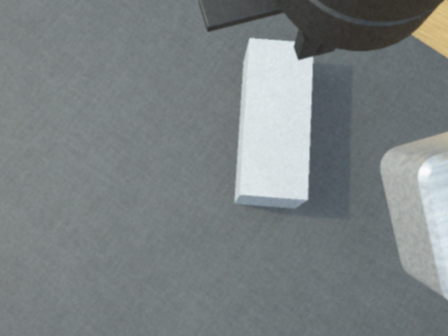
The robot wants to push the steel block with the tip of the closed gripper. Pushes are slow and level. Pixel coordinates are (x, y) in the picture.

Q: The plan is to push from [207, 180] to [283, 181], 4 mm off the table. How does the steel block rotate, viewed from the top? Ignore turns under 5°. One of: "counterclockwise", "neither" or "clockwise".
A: counterclockwise
